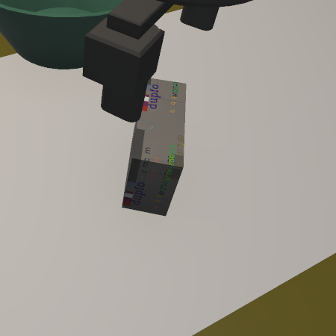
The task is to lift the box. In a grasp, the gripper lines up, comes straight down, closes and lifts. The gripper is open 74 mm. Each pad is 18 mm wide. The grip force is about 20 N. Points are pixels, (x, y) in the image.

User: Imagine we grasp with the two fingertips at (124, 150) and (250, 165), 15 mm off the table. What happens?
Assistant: It's held firmly, and lifts cleanly.
